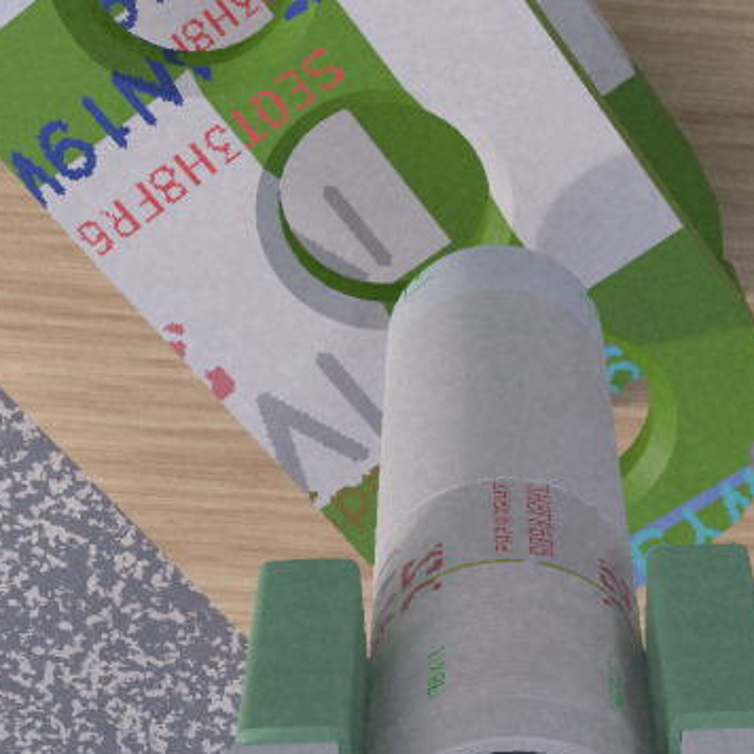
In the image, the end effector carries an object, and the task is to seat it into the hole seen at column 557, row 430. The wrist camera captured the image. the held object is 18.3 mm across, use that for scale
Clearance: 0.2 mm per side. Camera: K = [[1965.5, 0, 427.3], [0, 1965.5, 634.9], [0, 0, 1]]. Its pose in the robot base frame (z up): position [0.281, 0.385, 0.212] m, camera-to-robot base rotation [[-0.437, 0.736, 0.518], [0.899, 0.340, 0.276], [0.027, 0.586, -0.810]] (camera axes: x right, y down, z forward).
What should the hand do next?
Tilt the object's back end 2° right, pivoting on its tip. Move the object 4.5 mm right and 15.8 mm farther from the camera. Then slide it straight in.
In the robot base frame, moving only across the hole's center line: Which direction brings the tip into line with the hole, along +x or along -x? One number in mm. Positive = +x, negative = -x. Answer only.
10.5
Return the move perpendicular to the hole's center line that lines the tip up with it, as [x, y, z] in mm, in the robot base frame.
[10.5, 12.7, 0.0]
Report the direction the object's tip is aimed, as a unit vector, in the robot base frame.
[-0.02, 0.03, -1.00]
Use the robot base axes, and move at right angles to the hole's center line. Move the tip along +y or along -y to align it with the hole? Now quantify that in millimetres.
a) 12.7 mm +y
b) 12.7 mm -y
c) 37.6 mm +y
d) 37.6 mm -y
a
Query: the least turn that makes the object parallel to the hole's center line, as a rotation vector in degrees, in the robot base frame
[-2, -1, 0]
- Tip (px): [494, 341]
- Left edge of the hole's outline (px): [459, 444]
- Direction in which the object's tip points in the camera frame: [0.01, -0.59, 0.81]
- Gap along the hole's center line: 10.7 mm
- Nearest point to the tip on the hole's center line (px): [567, 490]
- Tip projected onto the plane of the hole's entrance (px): [488, 285]
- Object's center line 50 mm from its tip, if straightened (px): [536, 700]
